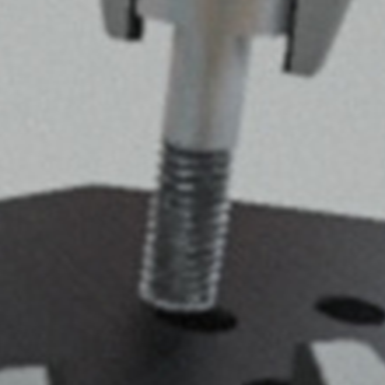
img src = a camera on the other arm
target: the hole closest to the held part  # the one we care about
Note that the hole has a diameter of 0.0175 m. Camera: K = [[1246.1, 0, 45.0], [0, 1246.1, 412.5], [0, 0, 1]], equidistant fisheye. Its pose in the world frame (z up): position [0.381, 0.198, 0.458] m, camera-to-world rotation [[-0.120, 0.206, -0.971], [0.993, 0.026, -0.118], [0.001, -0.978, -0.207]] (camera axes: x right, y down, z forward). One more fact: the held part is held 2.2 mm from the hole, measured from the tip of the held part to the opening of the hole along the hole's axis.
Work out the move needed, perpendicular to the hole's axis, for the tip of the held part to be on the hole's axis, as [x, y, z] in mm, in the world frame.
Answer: [2.7, 4.4, -1.3]

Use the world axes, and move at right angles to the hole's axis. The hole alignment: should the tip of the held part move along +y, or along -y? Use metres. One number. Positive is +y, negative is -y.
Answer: +0.0044

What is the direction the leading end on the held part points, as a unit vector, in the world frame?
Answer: [-0.25, -0.12, -0.96]

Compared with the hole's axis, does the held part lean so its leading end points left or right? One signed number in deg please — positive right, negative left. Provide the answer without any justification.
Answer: 0

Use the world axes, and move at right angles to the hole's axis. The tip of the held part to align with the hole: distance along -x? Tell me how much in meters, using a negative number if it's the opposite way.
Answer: -0.0027

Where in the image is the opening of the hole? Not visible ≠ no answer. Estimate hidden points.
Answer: (196, 316)

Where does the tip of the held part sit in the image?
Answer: (176, 298)

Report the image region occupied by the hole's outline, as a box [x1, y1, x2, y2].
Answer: [154, 300, 238, 333]

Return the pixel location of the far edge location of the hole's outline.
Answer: (198, 301)

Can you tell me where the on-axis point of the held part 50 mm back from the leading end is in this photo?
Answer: (209, 59)

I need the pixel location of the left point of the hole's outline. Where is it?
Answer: (154, 309)

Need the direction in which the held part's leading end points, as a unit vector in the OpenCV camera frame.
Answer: [-0.09, 0.89, 0.45]

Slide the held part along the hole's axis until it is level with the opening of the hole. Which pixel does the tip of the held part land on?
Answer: (174, 308)

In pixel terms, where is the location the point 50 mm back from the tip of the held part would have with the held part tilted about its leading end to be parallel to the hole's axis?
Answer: (209, 58)
